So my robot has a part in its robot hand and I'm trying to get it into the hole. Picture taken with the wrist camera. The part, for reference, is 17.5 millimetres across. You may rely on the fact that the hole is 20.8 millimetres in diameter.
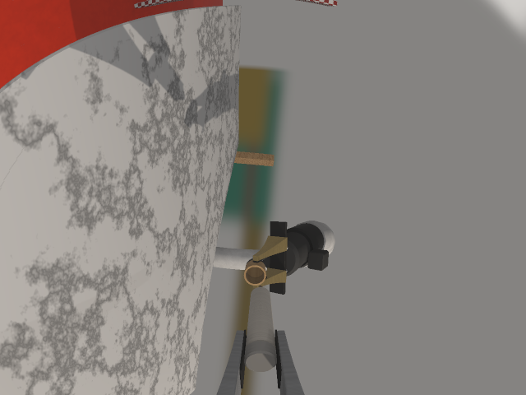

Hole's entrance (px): (254, 275)
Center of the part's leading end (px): (260, 286)
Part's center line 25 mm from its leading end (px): (260, 297)
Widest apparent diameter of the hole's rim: 19 px
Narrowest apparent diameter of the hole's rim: 17 px
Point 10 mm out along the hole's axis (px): (254, 278)
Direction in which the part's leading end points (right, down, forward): [0.00, 0.00, 1.00]
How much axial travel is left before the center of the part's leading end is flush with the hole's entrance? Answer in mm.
Hard to tell from this far: roughly 7 to 32 mm. A closer look would settle it.
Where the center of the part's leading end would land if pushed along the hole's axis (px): (260, 276)
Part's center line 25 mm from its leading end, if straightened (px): (260, 297)
